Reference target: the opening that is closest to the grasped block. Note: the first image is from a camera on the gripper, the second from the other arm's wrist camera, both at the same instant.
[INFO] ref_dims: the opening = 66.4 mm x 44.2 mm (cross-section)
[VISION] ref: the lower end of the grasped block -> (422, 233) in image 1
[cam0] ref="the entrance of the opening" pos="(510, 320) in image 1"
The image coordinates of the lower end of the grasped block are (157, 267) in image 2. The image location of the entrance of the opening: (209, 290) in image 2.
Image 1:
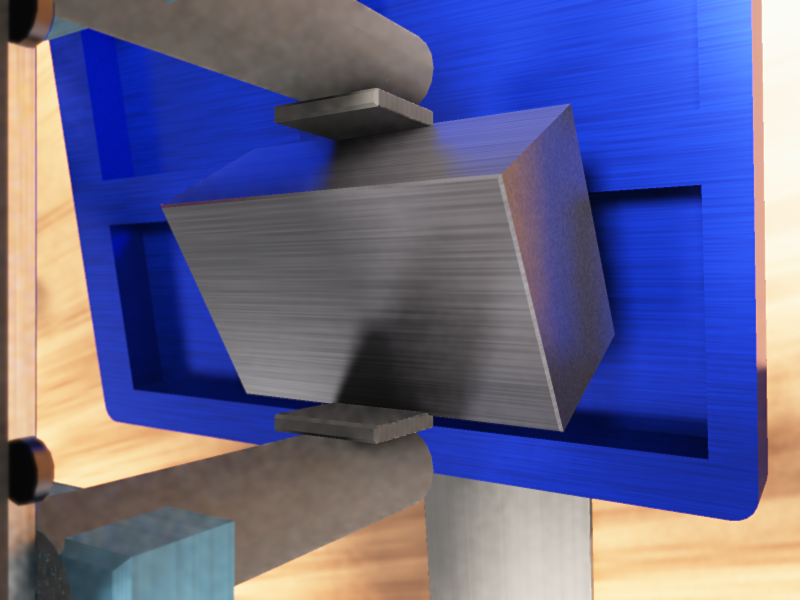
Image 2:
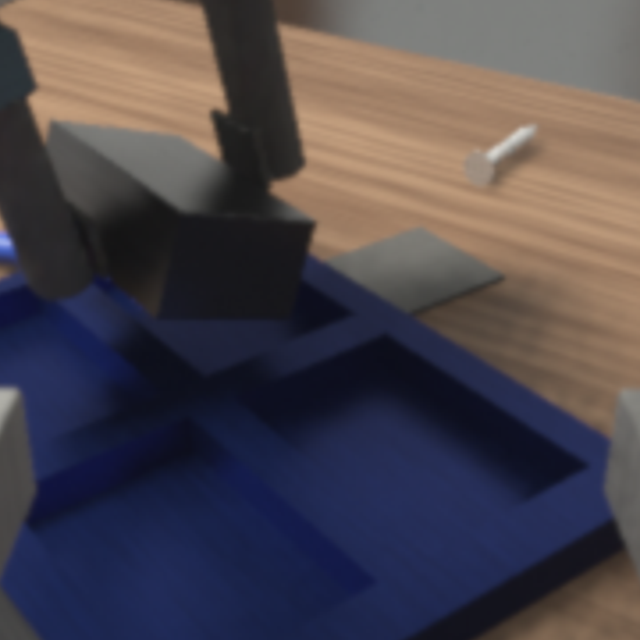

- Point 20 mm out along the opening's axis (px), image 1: (458, 345)
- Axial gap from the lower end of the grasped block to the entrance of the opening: 16 mm
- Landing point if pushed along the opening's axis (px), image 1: (466, 224)
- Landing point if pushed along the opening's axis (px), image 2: (164, 324)
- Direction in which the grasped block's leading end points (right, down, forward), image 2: [-0.28, 0.86, 0.43]

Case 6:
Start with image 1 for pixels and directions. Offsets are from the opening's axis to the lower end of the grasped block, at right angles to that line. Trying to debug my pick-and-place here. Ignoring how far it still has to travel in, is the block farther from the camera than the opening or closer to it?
Farther

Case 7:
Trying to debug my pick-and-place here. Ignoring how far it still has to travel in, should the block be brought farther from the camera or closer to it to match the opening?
Closer

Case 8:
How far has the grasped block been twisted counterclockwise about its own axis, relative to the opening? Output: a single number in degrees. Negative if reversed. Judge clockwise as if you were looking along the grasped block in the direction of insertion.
1
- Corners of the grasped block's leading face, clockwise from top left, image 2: (32, 217), (159, 224), (289, 319), (155, 320)
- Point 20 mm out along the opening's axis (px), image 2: (203, 218)

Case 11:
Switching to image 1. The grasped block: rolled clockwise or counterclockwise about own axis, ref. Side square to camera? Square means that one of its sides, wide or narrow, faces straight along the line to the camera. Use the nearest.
Clockwise
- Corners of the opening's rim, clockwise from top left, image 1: (351, 208), (701, 184), (708, 459), (371, 418)
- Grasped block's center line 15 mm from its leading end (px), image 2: (171, 206)

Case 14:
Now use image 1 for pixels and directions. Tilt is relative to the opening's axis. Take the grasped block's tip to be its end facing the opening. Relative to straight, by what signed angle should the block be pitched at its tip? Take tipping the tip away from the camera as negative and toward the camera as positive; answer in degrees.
-8°

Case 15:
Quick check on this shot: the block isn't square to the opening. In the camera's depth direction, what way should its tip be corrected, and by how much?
Away from the camera, 8°

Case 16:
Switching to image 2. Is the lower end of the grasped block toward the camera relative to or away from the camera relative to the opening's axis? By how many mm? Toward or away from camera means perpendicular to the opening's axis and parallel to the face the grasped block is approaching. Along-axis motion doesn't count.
15 mm toward

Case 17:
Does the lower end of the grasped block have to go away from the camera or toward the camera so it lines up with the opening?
Away
